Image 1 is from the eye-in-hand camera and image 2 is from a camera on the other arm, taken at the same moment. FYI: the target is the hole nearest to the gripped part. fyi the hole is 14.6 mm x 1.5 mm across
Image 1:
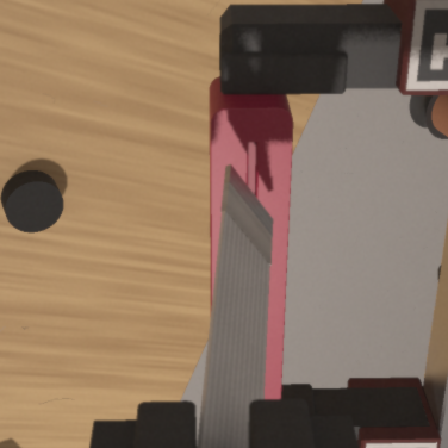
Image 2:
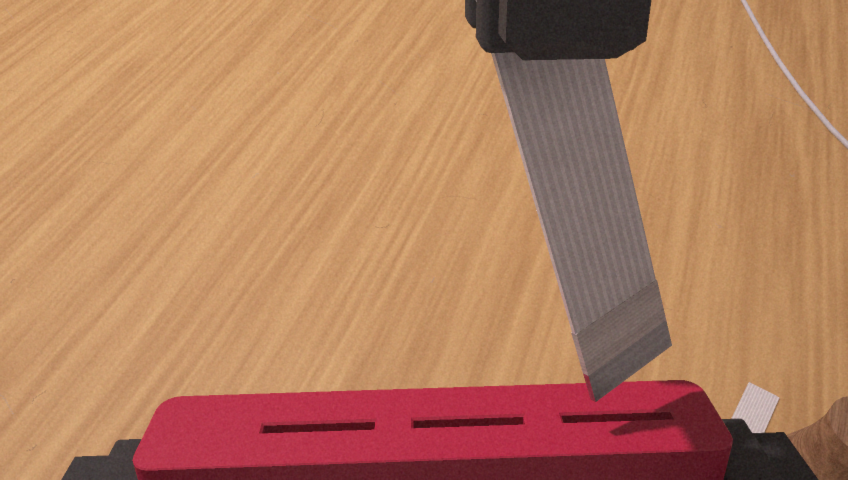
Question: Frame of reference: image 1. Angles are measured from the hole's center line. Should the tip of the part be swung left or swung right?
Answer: It should be swung left.
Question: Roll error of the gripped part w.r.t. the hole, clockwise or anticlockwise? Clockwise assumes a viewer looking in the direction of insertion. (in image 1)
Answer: anticlockwise
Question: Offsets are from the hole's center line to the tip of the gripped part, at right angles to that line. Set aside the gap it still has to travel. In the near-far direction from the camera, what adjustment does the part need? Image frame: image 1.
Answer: Move it farther from the camera.
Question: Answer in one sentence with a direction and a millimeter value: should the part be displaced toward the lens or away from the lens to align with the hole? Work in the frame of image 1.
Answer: It should be displaced 1 mm away from the lens.
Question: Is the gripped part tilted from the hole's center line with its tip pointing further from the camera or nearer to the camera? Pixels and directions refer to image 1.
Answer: nearer
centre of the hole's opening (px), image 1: (252,182)
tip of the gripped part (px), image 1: (250,193)
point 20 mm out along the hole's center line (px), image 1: (260,243)
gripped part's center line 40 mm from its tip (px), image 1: (233,416)
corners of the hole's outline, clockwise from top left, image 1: (248,143), (257,143), (255,219), (247,219)
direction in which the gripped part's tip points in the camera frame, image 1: [0.08, -0.71, 0.70]
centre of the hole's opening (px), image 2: (617,415)
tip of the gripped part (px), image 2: (632,371)
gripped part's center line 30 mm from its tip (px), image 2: (576,155)
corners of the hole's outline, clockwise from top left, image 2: (561,413), (670,410), (674,417), (563,421)
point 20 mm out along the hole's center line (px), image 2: (636,285)
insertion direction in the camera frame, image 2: [0.01, 0.89, 0.45]
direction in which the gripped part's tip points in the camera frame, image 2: [0.32, 0.88, 0.35]
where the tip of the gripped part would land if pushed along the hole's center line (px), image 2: (626,411)
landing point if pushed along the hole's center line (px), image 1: (247,175)
